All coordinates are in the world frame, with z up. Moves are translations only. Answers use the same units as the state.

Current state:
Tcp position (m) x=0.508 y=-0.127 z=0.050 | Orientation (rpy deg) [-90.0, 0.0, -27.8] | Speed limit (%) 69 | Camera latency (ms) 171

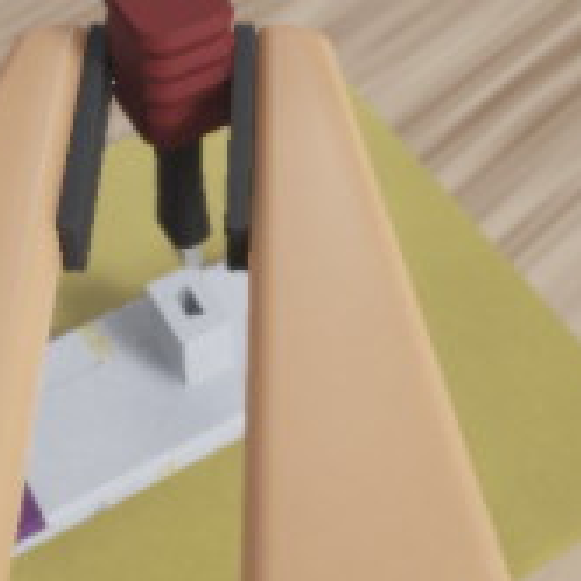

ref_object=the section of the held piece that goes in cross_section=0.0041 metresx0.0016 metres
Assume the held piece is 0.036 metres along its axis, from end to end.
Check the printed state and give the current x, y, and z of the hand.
x=0.508 y=-0.127 z=0.050
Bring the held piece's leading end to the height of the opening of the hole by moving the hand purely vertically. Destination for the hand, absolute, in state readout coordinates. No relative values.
x=0.508 y=-0.127 z=0.042
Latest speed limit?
69%
